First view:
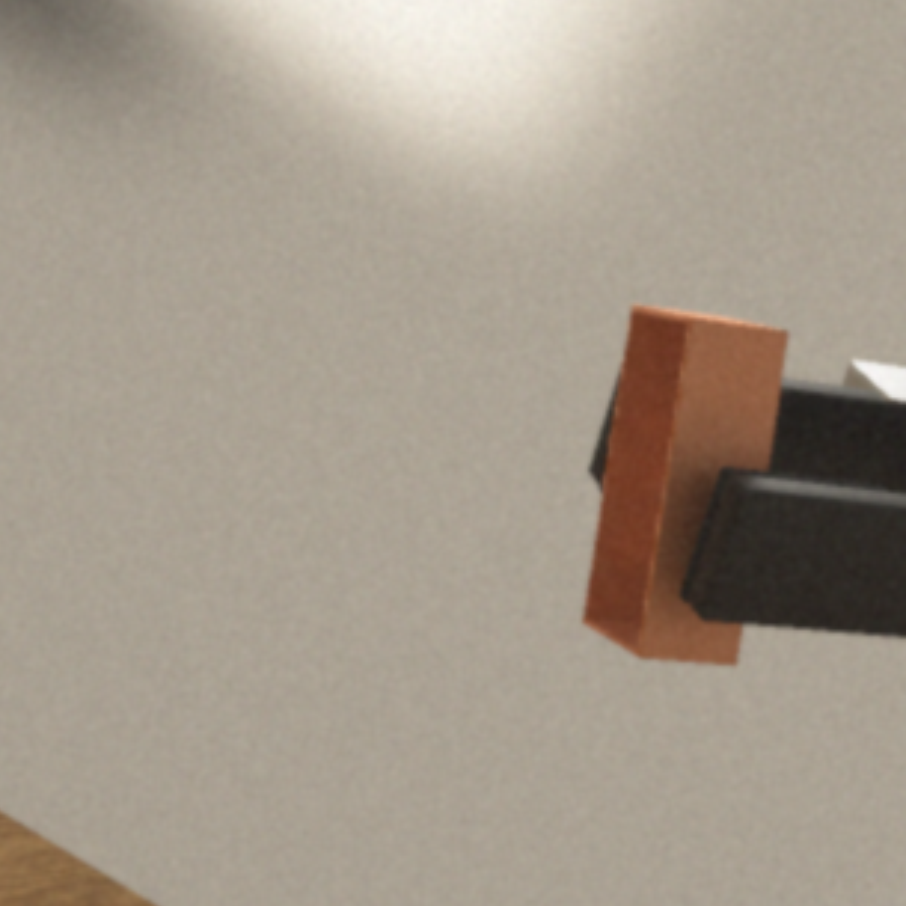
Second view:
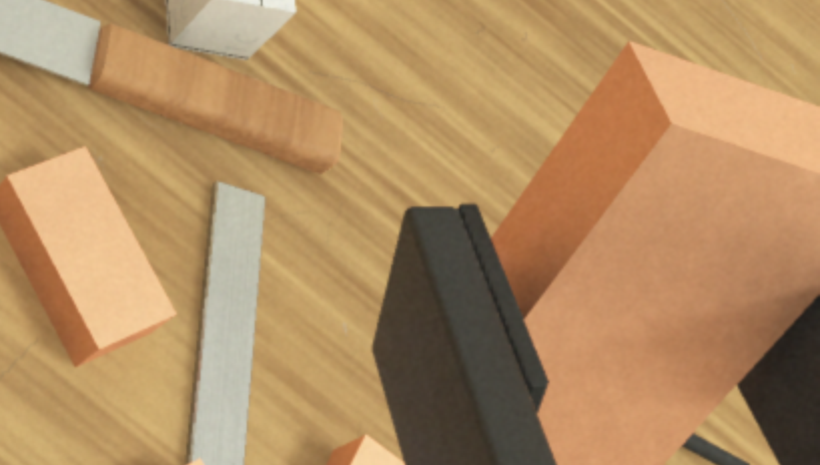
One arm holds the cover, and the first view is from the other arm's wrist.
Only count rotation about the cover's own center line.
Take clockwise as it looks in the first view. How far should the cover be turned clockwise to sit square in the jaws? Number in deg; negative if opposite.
18

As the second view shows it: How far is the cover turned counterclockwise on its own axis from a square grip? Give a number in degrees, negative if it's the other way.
-18

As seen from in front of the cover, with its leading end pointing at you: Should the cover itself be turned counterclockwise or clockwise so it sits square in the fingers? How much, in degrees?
clockwise, 18°

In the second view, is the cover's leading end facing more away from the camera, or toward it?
away

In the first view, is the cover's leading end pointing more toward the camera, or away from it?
toward
